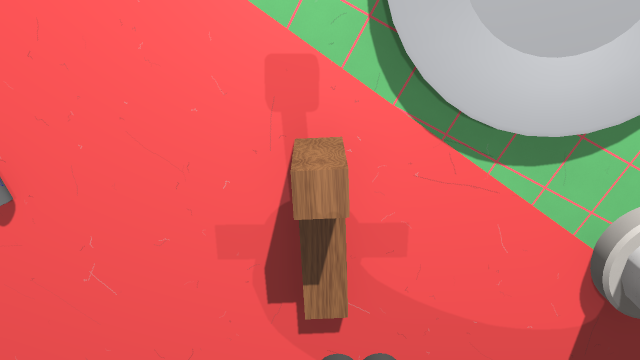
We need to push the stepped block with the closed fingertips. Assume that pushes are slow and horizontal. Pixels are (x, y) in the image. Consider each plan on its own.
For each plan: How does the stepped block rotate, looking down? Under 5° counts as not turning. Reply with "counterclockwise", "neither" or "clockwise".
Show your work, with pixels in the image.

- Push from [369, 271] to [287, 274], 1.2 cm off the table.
Center of mass: [321, 213]
Looking along the push, its line passes 5.3 cm left of the center of mass.
Pushing on the left turns it clockwise.
Answer: clockwise

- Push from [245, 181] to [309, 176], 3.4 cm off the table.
Center of mass: [321, 213]
Looking along the push, its line passes 3.3 cm left of the center of mass.
Pushing on the left turns it clockwise.
Answer: clockwise

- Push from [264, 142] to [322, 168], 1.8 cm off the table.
Center of mass: [321, 213]
Looking along the push, its line passes 2.9 cm left of the center of mass.
Pushing on the left turns it clockwise.
Answer: clockwise
